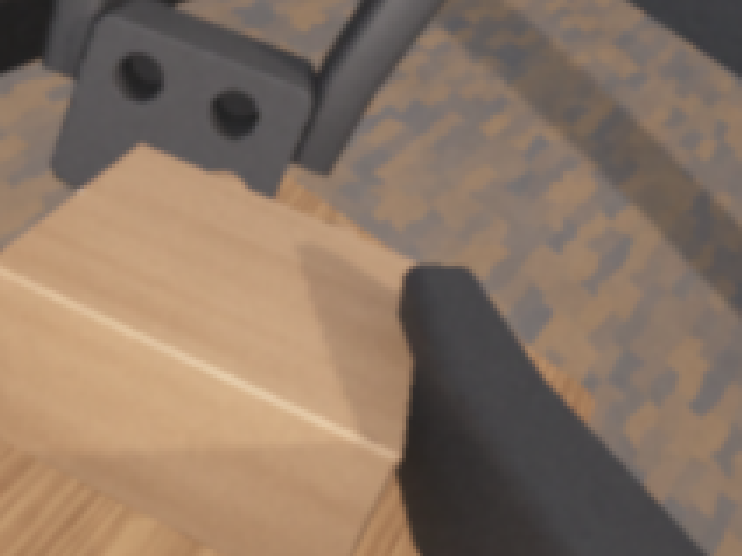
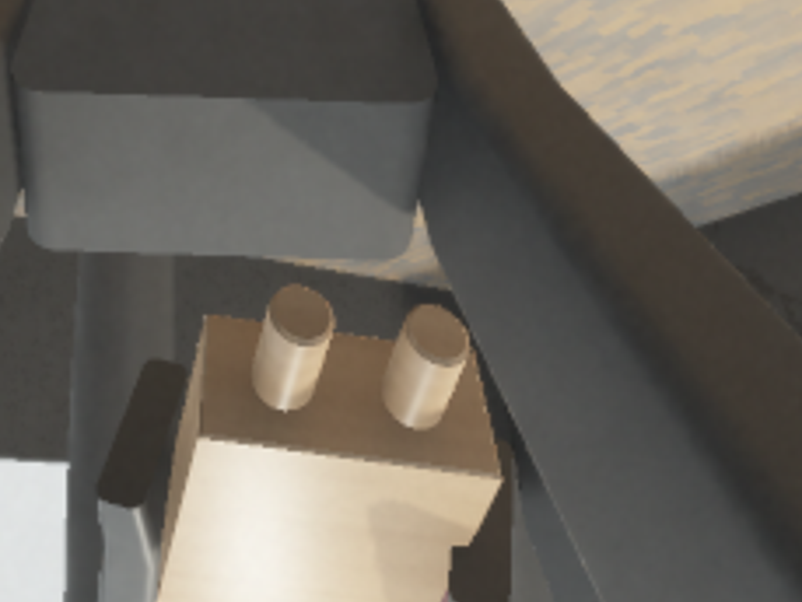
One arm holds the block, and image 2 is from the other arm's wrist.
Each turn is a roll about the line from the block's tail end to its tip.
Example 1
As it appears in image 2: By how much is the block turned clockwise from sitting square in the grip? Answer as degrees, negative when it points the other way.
-16

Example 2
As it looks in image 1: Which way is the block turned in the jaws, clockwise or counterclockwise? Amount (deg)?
clockwise, 16 degrees

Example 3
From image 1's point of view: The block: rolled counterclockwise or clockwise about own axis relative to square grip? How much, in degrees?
clockwise, 16 degrees
